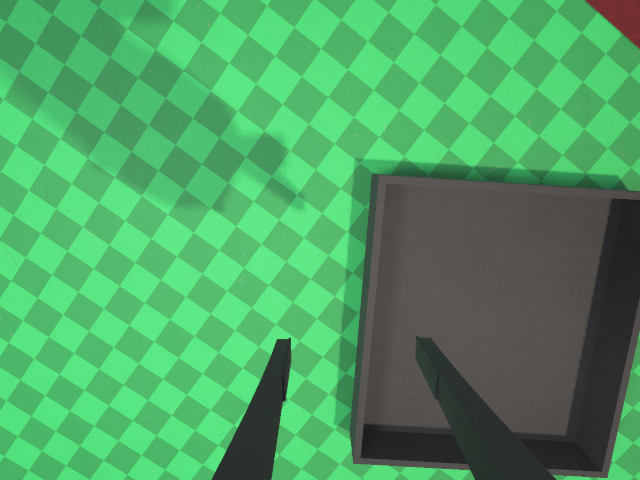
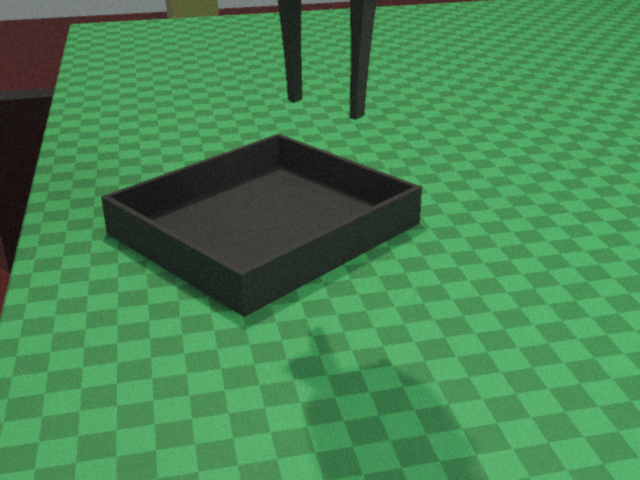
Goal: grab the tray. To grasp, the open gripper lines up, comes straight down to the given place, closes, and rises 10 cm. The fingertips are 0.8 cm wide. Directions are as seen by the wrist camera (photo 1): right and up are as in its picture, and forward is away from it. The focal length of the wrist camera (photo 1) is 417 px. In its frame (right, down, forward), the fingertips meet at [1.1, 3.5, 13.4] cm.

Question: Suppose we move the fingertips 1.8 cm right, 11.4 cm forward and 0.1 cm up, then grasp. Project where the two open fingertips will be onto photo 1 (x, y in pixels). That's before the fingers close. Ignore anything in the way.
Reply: [334, 296] and [401, 295]

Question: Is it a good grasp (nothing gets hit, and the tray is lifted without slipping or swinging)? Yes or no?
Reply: Yes

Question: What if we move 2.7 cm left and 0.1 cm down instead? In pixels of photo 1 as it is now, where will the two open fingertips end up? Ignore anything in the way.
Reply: [208, 353] and [332, 351]

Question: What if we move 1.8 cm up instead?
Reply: [291, 291] and [415, 290]

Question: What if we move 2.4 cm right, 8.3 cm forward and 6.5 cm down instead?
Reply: [348, 432] and [425, 431]

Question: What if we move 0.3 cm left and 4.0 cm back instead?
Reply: [264, 394] and [440, 392]

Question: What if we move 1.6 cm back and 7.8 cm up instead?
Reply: [288, 87] and [429, 85]

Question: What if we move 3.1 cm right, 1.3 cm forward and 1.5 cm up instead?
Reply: [380, 297] and [494, 295]

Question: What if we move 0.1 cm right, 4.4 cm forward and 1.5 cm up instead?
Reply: [301, 287] and [394, 286]

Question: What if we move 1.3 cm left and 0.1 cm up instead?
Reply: [250, 345] and [374, 344]
